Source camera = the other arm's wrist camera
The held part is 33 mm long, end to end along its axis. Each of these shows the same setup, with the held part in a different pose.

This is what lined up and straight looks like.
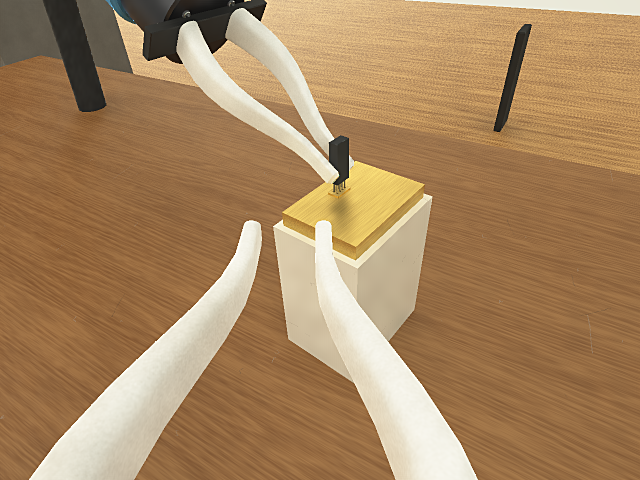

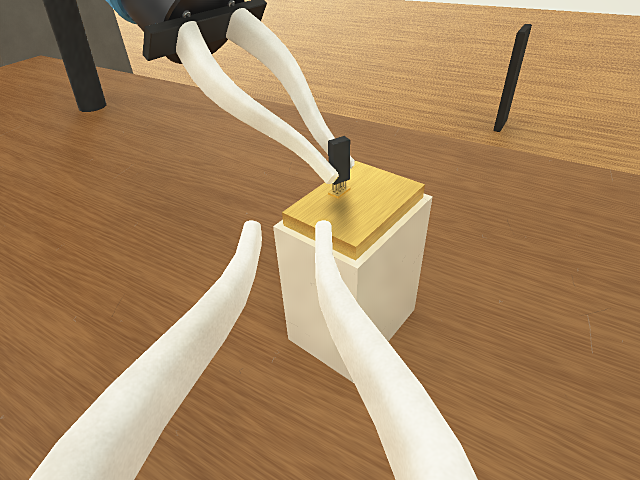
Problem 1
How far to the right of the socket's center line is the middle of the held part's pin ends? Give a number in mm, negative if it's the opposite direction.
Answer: 0.0
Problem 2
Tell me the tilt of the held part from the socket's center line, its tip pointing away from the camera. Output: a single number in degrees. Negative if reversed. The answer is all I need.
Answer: 0
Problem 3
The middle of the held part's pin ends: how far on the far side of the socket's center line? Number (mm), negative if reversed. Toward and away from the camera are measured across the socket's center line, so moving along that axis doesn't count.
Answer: 0.0

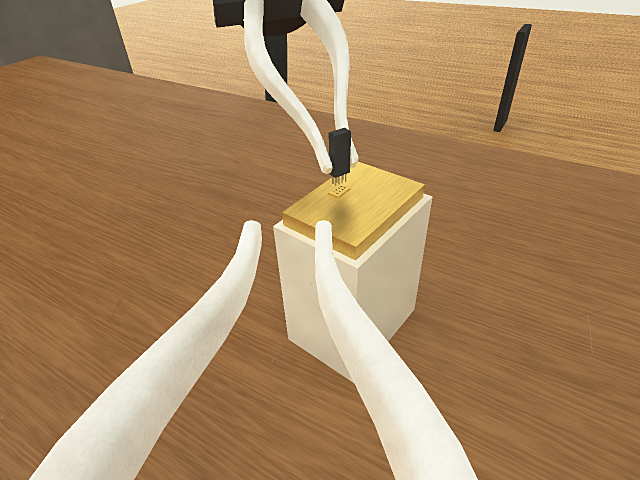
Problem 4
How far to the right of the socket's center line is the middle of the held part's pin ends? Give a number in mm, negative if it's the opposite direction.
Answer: 0.0
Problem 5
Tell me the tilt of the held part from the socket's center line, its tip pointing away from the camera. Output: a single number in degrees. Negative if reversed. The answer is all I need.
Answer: -1
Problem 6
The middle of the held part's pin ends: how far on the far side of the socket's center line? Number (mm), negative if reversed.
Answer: -0.1

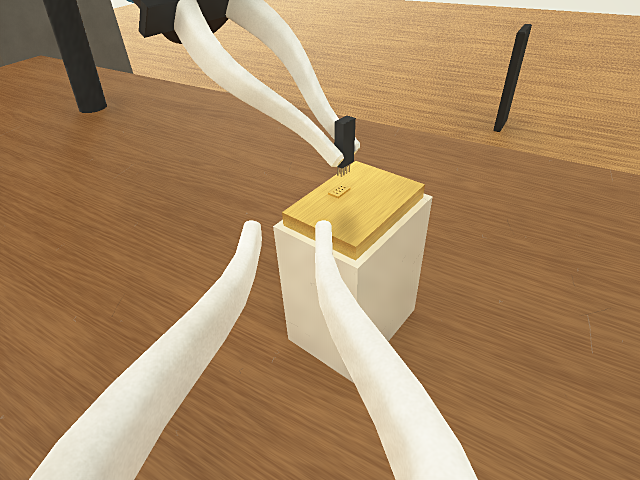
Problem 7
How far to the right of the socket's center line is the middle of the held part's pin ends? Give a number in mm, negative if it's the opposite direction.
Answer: +2.6
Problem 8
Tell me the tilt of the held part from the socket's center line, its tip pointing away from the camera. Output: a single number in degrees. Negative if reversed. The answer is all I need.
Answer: -2
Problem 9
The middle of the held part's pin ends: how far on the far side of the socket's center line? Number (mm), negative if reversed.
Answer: -3.3

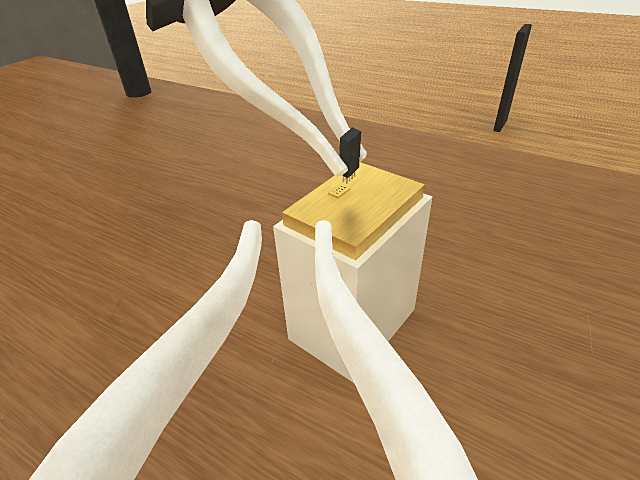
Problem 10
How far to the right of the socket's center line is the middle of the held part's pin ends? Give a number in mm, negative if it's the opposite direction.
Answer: +5.9
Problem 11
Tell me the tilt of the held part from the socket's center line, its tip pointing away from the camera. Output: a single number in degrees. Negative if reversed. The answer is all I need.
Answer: +13
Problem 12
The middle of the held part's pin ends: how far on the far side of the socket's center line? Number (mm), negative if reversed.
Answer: -3.0

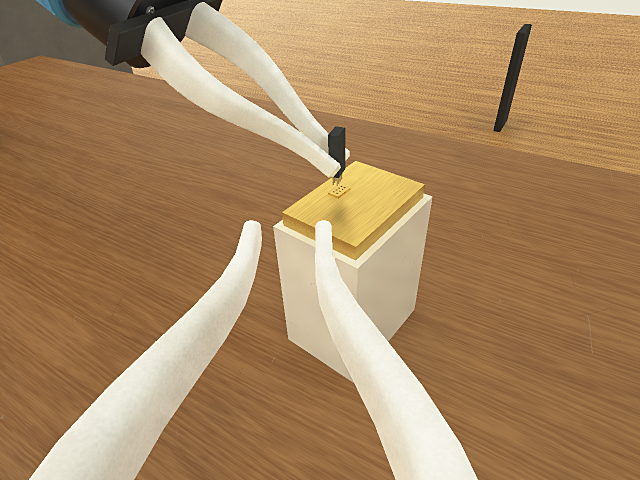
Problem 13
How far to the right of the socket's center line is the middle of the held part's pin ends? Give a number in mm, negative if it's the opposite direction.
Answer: -1.1
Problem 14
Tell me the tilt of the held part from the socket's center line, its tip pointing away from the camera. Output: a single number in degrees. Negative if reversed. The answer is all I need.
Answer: 0
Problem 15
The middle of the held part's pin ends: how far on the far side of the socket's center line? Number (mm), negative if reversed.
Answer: -2.3
